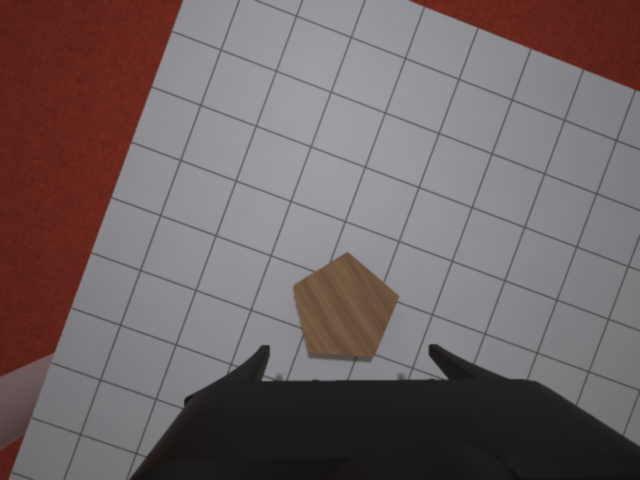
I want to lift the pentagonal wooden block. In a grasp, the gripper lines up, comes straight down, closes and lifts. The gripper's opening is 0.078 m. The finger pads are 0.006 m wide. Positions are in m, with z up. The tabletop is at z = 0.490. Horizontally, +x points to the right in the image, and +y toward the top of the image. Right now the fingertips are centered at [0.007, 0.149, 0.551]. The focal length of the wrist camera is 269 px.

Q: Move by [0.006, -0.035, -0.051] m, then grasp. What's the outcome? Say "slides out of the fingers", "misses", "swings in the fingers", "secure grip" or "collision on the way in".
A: misses
